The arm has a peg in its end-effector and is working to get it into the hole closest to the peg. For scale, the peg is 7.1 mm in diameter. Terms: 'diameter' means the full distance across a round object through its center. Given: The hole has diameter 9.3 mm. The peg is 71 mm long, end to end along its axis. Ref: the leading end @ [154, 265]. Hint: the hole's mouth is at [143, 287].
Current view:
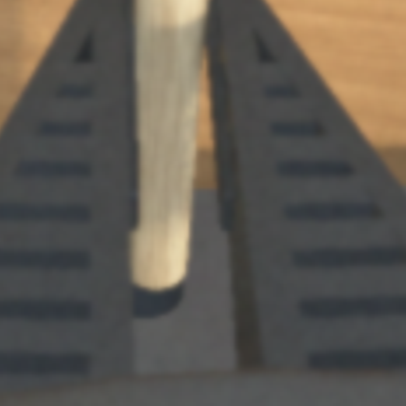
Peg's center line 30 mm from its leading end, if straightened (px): [166, 69]
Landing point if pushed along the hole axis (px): [154, 272]
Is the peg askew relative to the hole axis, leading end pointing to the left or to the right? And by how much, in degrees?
Left, 0.2°
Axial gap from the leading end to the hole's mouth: 1 mm
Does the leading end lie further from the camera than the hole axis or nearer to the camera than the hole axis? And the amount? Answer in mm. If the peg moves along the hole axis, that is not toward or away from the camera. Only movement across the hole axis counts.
Further, 2 mm
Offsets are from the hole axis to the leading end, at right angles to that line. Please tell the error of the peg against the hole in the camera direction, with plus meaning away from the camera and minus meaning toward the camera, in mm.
+2 mm
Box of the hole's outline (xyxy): [102, 258, 184, 318]
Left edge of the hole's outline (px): [102, 285]
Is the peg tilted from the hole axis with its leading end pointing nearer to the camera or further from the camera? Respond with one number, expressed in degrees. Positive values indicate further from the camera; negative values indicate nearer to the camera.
0.0
